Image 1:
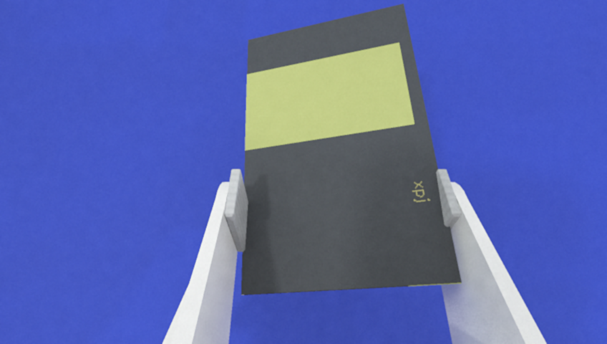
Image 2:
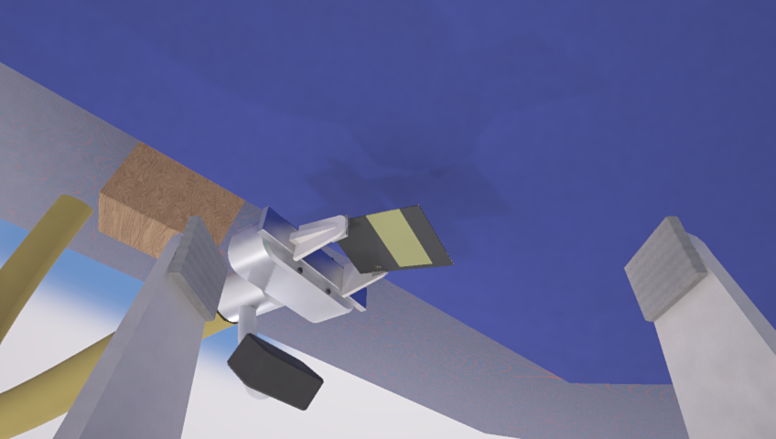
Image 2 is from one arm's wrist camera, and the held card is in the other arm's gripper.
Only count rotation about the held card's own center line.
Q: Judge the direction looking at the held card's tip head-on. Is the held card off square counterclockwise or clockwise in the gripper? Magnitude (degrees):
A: Clockwise, 15 degrees

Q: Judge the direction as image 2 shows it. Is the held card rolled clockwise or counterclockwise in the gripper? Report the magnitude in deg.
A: Clockwise, 15 degrees
